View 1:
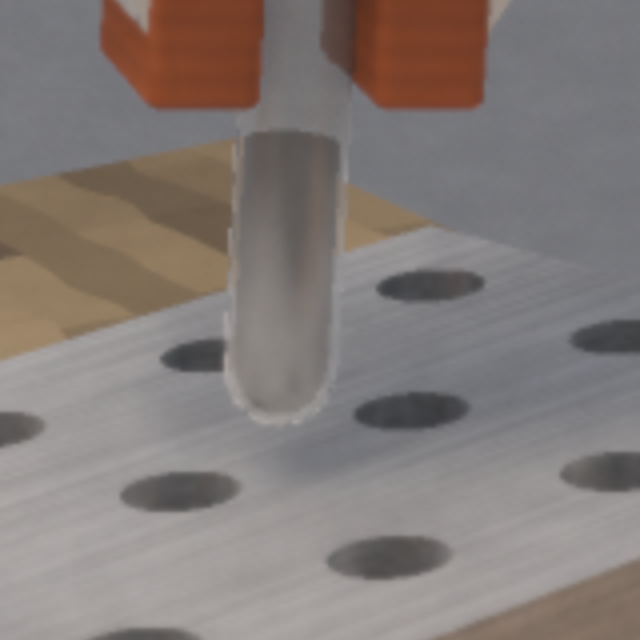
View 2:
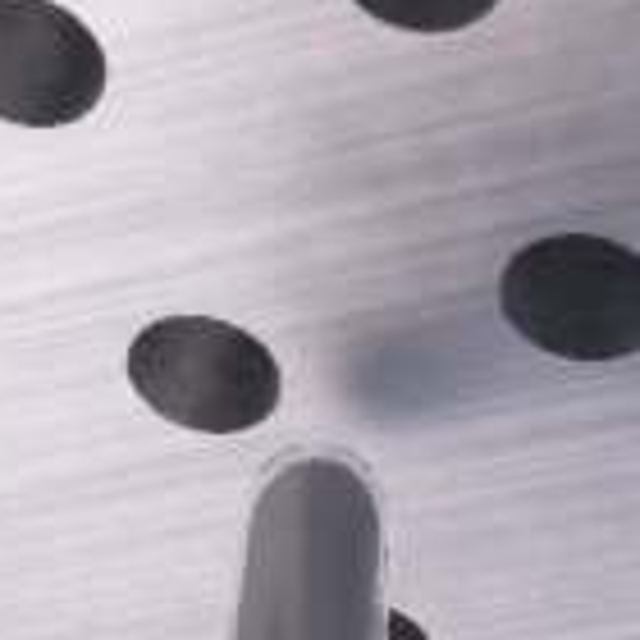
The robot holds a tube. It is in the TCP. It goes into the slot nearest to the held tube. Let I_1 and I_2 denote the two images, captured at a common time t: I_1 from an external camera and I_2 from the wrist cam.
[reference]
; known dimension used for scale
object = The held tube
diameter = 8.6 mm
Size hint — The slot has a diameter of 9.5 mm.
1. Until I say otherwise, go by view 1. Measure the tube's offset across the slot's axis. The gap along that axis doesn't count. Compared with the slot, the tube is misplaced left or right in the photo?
Right

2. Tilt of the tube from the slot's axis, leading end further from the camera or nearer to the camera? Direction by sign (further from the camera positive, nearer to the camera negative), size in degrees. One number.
-1.0

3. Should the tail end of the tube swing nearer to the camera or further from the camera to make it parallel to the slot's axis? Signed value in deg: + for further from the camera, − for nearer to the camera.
-1.0

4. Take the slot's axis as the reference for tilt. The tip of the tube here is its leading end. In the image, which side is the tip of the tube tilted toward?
Left

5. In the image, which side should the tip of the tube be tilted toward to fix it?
Right

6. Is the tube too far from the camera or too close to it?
Too far from the camera, by 1.4 mm.

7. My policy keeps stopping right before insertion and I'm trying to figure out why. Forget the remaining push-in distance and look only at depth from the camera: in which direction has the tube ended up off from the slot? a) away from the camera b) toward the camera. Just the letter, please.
a
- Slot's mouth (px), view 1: [180, 491]
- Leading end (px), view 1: [277, 421]
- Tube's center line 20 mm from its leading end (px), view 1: [290, 172]
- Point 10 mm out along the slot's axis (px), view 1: [170, 368]
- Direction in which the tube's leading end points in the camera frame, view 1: [-0.09, 0.95, 0.30]
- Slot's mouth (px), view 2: [204, 375]
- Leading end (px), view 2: [320, 462]
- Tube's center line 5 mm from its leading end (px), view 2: [313, 536]
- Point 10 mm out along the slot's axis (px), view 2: [160, 512]
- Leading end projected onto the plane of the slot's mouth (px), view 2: [335, 400]
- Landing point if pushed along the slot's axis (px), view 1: [282, 477]

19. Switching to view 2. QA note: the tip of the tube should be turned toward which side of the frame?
Right

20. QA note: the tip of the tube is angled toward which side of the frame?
Left
